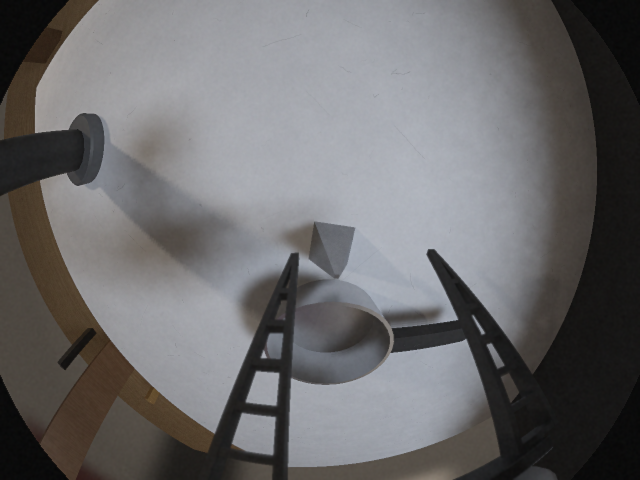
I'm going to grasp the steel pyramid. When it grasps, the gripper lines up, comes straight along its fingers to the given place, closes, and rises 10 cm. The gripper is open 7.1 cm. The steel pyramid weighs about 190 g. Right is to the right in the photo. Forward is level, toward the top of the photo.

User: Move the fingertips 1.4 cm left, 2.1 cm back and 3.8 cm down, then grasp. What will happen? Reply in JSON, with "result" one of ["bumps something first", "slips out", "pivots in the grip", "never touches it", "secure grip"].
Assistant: {"result": "secure grip"}

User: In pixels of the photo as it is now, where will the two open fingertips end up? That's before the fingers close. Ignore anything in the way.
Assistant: (284, 259) and (382, 256)

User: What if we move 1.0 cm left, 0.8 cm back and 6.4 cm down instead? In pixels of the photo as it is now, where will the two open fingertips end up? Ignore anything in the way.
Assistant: (292, 231) and (379, 230)

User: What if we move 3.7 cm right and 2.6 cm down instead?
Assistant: (361, 238) and (454, 236)
